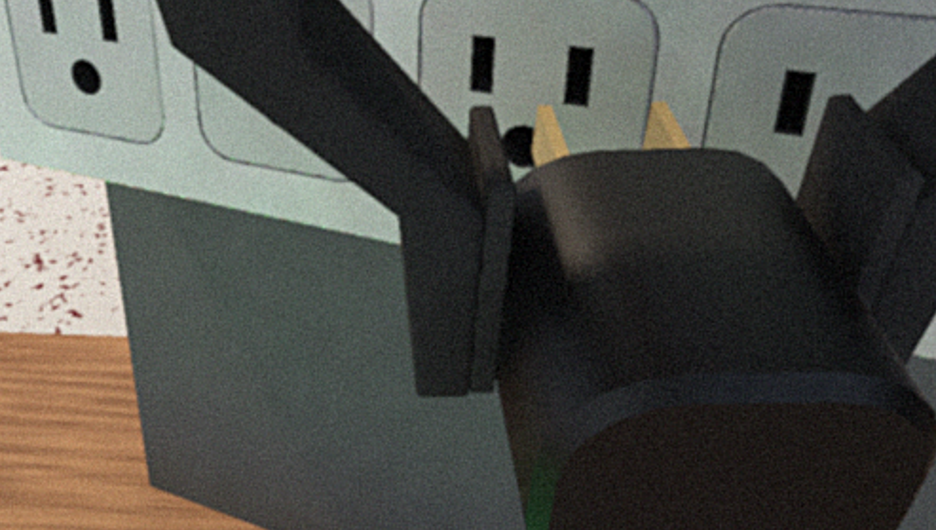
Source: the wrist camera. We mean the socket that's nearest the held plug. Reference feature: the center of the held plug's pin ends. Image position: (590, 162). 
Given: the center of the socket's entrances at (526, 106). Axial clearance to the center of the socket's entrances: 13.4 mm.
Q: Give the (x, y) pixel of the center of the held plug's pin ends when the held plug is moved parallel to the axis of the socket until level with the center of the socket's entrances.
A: (614, 121)
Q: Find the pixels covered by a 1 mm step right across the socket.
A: 7.5
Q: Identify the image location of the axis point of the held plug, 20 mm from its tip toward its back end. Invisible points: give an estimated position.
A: (634, 272)
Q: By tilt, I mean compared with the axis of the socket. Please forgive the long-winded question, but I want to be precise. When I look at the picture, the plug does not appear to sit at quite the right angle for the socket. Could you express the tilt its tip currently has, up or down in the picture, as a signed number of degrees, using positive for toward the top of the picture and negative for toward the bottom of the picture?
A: +7°
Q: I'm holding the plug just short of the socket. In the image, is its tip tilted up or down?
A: Up
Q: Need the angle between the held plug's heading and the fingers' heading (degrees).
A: 90
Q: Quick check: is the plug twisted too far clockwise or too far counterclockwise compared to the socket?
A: clockwise
